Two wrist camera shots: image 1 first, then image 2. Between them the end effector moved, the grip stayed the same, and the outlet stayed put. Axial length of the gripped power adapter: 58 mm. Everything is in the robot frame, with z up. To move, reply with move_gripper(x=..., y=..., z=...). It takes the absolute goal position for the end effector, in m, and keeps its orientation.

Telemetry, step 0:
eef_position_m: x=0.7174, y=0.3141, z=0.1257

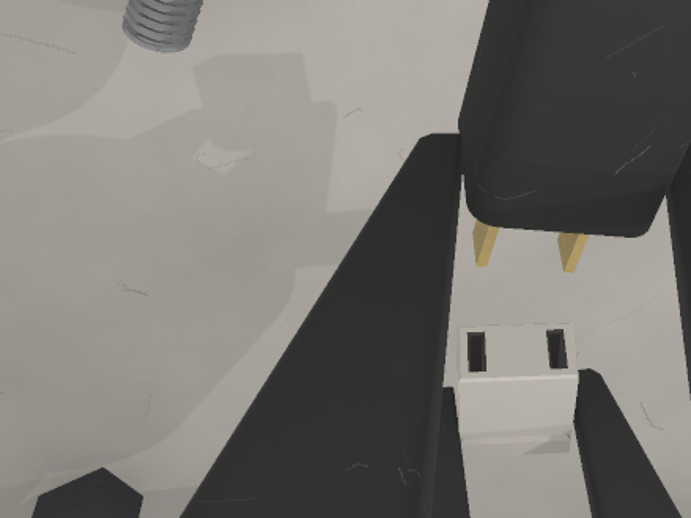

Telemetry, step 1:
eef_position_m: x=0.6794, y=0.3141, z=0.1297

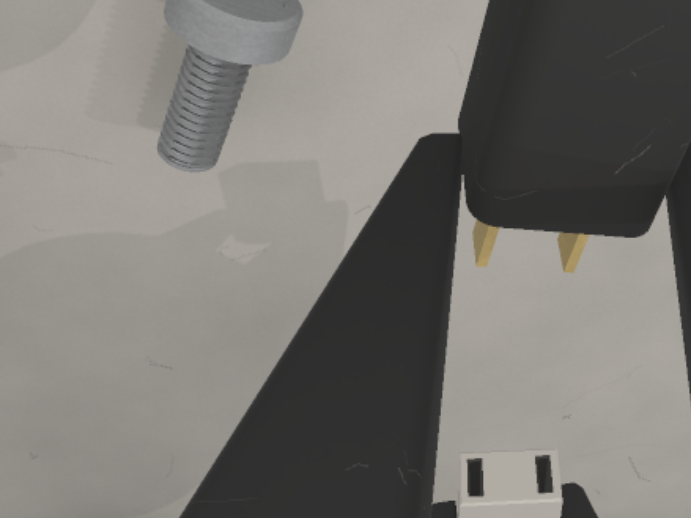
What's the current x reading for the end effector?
0.6794 m
